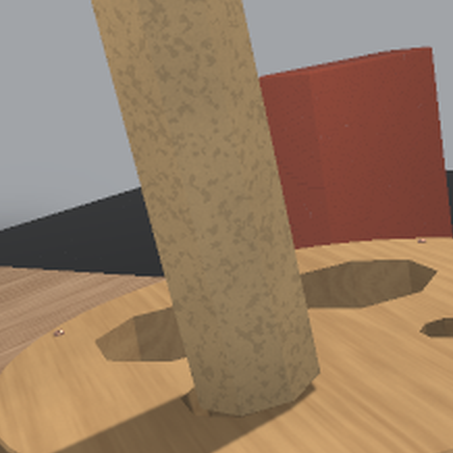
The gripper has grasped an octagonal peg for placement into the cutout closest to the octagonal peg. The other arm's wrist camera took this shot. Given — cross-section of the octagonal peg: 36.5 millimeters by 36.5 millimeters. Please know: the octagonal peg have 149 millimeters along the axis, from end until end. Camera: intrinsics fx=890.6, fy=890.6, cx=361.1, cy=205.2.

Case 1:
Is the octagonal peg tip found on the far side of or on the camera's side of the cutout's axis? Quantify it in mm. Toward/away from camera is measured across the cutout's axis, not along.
Camera's side, 3 mm
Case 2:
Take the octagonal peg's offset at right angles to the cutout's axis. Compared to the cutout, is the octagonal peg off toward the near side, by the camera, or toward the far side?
Toward the near side, 3 mm.
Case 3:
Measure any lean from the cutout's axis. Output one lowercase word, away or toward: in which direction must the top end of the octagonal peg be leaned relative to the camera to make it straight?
away
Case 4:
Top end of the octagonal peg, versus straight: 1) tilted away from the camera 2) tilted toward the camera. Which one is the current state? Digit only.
2
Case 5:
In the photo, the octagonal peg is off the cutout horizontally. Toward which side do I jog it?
The left side
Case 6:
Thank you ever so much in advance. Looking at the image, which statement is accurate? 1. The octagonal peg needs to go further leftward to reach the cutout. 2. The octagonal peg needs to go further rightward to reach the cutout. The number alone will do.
1
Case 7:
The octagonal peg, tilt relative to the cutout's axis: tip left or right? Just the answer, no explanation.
Right
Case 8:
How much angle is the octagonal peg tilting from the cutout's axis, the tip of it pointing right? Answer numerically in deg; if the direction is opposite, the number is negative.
+4
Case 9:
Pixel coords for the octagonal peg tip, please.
(257, 378)
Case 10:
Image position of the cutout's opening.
(246, 388)
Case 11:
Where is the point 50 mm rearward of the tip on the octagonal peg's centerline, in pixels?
(221, 226)
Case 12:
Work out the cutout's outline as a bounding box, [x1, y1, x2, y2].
[182, 364, 308, 417]
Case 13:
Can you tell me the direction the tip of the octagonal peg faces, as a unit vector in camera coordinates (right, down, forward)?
[0.17, 0.93, 0.34]
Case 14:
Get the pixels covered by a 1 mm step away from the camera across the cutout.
1.3
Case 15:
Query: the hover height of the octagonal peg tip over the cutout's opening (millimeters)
4 mm
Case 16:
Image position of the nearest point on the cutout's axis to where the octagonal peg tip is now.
(244, 377)
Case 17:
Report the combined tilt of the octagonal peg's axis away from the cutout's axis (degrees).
8°
